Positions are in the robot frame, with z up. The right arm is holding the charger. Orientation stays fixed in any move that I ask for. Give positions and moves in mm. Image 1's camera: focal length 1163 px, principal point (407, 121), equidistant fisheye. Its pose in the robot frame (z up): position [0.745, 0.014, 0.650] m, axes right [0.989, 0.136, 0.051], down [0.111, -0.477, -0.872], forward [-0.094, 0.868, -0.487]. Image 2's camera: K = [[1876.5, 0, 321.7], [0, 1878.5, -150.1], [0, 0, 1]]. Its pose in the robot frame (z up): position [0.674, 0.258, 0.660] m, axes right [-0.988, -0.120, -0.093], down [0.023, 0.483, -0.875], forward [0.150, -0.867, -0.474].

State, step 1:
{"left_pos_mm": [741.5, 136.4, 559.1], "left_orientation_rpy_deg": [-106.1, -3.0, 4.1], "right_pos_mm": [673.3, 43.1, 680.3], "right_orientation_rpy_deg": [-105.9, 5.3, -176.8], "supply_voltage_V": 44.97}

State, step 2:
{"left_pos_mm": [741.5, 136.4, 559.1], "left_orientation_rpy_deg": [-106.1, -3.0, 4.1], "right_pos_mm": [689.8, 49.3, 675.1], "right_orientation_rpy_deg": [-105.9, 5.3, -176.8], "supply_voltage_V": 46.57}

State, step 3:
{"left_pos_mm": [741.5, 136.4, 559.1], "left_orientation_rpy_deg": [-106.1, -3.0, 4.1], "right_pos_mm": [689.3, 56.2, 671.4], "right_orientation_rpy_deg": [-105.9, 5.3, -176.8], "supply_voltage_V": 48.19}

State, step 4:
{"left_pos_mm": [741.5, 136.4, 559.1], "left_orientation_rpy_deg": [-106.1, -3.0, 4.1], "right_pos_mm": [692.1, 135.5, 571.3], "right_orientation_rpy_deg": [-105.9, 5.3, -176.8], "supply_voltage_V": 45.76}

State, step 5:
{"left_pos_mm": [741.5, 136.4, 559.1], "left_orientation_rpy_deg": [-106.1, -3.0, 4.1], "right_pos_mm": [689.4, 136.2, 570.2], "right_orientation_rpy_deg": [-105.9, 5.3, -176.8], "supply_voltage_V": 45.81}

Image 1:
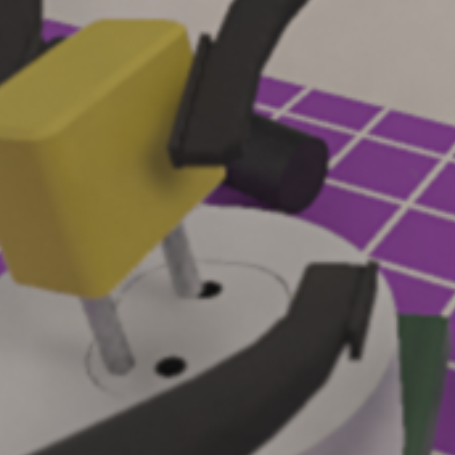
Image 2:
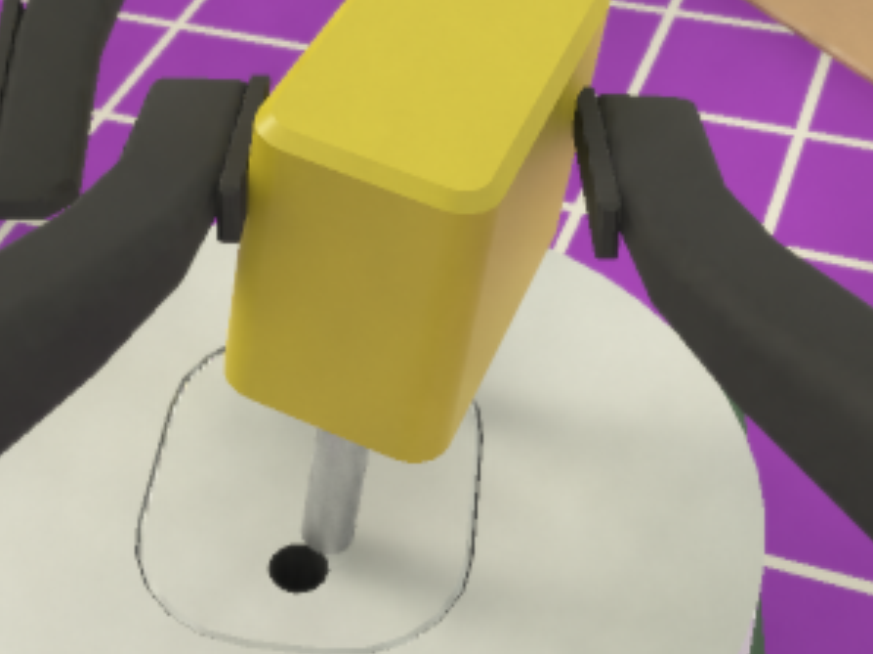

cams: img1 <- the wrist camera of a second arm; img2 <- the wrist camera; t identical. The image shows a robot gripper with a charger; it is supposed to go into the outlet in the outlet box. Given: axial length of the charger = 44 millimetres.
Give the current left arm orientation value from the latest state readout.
[-106.1, -3.0, 4.1]

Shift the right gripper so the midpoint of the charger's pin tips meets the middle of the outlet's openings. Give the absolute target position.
[693.9, 138.3, 569.9]

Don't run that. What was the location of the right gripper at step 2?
[689.8, 49.3, 675.1]
